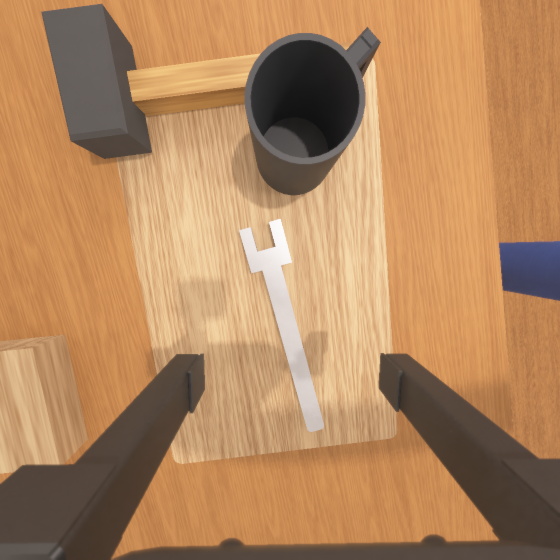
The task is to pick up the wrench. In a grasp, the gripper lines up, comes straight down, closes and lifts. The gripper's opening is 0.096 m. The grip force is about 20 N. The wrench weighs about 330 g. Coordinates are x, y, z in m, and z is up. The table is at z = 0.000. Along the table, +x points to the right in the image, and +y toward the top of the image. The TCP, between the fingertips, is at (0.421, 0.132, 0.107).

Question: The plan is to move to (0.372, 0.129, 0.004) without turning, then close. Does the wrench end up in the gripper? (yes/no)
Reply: no

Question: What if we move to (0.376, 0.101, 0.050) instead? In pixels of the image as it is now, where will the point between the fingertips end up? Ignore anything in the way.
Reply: (229, 372)

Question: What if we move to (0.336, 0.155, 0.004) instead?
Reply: (194, 294)

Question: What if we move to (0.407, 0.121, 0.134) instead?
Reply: (265, 421)

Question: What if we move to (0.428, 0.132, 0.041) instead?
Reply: (294, 331)
